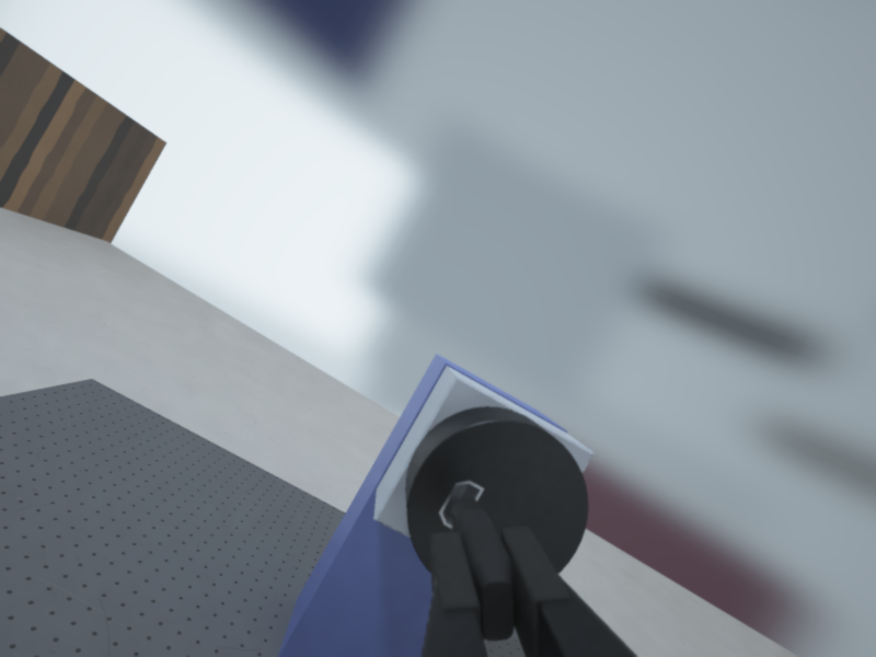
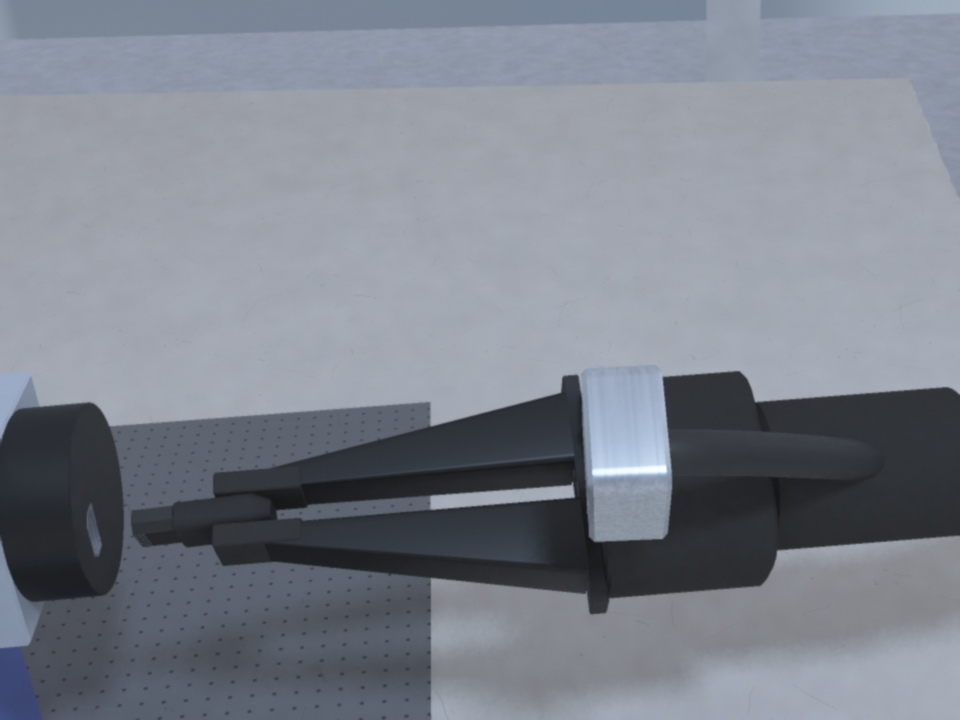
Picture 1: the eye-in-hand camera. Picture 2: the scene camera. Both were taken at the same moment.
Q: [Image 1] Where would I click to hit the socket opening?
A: [459, 504]

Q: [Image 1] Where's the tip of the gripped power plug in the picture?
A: [463, 522]

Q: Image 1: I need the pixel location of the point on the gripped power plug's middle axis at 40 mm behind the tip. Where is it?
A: [490, 592]

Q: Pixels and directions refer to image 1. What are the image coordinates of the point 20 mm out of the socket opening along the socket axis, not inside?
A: [468, 530]

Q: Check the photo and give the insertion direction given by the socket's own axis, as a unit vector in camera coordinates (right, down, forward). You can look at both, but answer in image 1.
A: [-0.08, -0.06, 1.00]

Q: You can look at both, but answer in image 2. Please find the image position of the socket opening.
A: [93, 532]

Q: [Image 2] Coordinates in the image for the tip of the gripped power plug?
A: [137, 530]

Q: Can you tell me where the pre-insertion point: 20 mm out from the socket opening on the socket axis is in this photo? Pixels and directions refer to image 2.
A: [151, 527]

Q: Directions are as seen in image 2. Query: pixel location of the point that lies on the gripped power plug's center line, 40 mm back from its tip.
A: [252, 516]

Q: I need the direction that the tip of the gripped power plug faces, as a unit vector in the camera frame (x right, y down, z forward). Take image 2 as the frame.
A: [-0.99, 0.12, 0.00]

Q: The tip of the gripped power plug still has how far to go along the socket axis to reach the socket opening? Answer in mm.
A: 15.5 mm

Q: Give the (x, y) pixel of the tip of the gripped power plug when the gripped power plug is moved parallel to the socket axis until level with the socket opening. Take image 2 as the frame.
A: [92, 534]

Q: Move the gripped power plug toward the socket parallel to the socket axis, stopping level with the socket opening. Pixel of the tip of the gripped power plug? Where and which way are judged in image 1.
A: [457, 502]

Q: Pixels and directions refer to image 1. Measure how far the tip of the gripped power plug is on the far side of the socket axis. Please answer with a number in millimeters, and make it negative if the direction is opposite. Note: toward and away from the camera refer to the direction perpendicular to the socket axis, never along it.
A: -0.8

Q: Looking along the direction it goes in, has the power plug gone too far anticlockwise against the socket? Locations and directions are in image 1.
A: Yes

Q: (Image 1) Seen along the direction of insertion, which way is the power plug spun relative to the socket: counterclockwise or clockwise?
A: It's spun counterclockwise.

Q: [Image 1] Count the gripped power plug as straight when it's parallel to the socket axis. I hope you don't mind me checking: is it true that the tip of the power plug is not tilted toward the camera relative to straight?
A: Yes

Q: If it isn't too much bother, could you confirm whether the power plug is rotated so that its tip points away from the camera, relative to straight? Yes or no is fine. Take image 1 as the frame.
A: Yes

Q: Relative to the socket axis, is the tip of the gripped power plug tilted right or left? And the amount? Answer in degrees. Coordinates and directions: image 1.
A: Left, 1.3°

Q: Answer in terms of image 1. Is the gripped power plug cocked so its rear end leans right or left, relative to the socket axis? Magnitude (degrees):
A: Right, 1.3°
